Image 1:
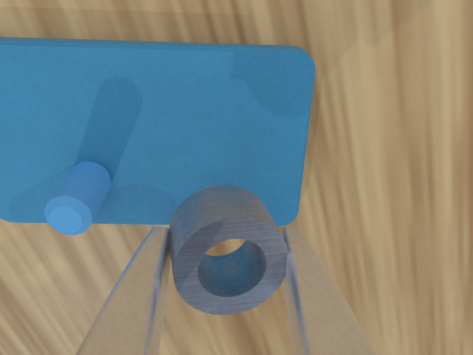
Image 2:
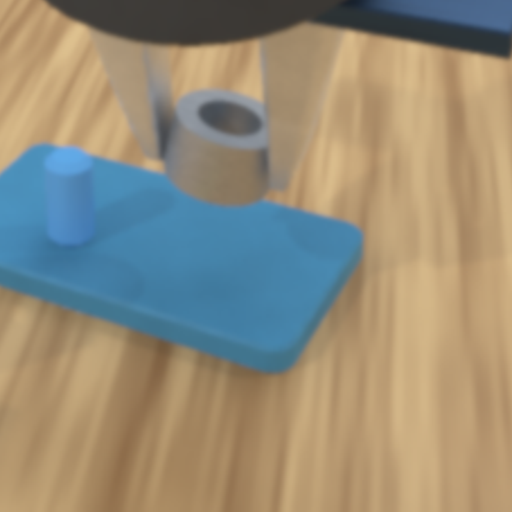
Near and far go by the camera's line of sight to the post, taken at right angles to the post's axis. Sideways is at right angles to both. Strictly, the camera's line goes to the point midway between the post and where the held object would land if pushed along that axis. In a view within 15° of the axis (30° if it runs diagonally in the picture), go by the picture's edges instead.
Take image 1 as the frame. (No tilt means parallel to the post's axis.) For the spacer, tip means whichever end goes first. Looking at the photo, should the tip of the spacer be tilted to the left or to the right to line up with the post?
To the right.
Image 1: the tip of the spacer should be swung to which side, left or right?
right
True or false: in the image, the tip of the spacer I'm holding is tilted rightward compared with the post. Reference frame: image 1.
False
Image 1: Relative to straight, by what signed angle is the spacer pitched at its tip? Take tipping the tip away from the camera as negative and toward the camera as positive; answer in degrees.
-7°
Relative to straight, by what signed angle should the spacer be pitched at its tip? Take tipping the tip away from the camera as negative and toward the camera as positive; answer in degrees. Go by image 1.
+7°
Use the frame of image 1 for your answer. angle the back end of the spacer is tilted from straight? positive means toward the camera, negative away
+7°
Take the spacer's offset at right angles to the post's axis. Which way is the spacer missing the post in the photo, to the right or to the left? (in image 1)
It's missing it to the right.
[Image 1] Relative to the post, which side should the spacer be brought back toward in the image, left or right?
Left
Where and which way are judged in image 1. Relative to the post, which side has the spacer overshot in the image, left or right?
Right
